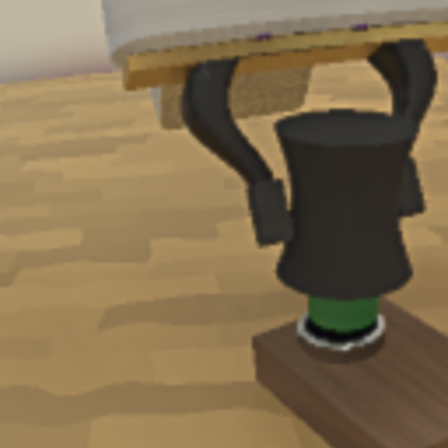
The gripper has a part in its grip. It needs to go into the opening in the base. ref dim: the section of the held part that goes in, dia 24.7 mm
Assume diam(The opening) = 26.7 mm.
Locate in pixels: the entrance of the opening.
(341, 323)

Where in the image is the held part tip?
(343, 313)

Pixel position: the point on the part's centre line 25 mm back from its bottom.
(344, 246)

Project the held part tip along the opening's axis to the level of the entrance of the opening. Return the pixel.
(344, 335)

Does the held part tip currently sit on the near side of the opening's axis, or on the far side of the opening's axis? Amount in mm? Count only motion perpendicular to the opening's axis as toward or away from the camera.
Hard to tell from this view: somewhere between 15 mm to the near side and 5 mm to the near side. A closer look or another angle would help.

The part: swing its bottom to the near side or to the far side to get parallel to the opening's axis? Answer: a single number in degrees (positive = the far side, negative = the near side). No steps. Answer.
2
